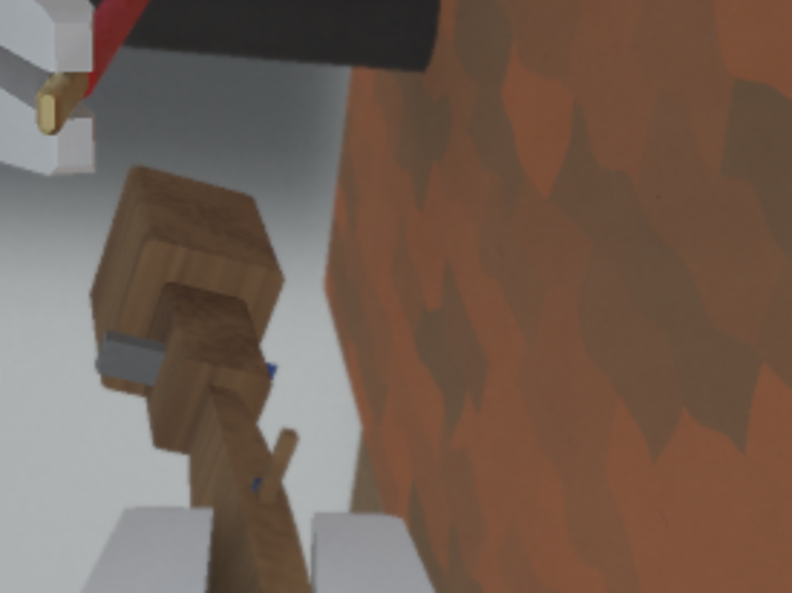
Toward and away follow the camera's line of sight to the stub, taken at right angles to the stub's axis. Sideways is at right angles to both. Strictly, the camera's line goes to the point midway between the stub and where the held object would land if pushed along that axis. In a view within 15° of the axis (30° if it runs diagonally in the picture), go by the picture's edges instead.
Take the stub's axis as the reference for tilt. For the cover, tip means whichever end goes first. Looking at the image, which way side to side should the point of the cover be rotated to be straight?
Right

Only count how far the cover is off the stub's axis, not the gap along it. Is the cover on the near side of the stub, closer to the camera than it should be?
No

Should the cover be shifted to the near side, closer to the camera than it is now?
Yes

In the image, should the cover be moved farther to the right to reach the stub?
No

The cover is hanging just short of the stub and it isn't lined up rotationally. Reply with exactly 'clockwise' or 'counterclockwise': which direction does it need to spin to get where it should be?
counterclockwise

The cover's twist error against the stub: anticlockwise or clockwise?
The twist error is clockwise.

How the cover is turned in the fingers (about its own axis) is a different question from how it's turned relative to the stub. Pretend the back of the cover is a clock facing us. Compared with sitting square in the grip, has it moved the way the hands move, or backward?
It has moved the way the hands move, 18°.

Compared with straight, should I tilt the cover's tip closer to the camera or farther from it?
Farther from the camera.
